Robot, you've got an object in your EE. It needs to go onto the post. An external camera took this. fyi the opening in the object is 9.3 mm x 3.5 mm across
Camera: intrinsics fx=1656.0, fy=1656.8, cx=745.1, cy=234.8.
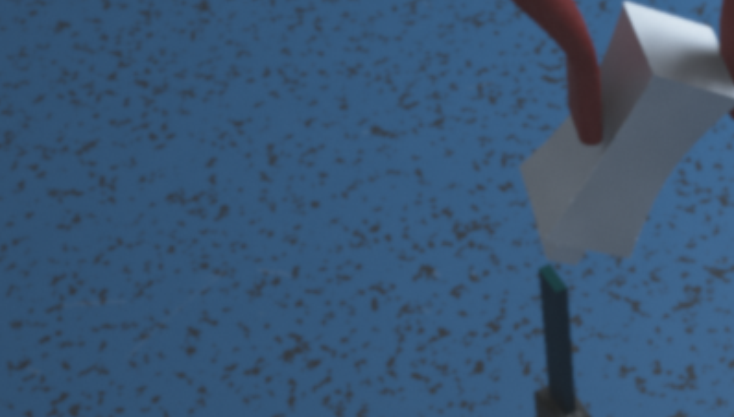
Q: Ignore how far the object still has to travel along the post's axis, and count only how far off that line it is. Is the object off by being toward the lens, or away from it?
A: Toward the lens, 1.9 mm.
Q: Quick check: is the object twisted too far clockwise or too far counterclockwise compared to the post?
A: clockwise
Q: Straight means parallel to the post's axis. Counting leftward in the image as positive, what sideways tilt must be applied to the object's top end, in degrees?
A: 31°
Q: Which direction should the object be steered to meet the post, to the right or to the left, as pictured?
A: It should be steered to the left.
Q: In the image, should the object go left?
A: Yes
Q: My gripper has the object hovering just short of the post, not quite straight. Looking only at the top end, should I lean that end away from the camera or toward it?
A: Toward the camera.
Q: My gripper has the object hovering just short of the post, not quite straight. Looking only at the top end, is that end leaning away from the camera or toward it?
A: Away from the camera.
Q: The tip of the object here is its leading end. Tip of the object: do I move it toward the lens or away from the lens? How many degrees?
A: Away from the lens, 2°
